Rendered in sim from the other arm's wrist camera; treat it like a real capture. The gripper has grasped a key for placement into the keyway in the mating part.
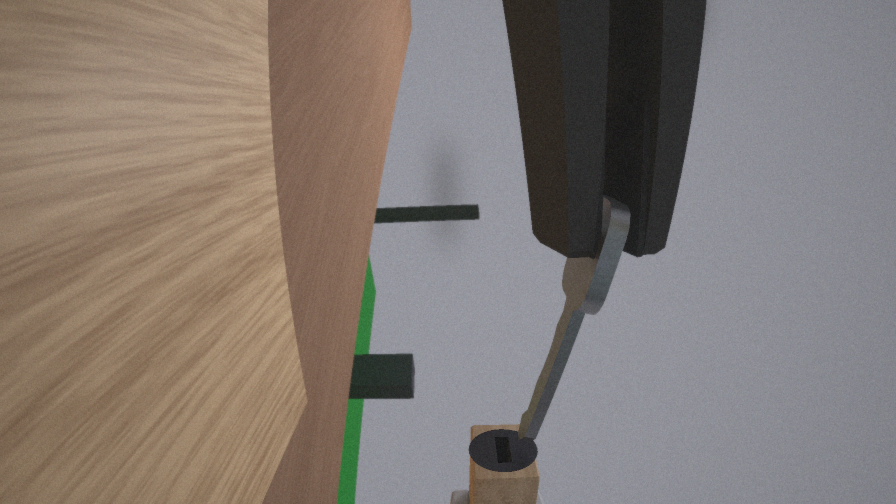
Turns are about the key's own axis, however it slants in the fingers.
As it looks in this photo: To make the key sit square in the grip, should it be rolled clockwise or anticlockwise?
Anticlockwise

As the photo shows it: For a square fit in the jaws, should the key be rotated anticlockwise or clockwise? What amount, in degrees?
Anticlockwise, 15°

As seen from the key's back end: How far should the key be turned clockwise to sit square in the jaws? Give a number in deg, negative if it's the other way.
-15

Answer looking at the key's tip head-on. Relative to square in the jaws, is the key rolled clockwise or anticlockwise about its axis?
Anticlockwise
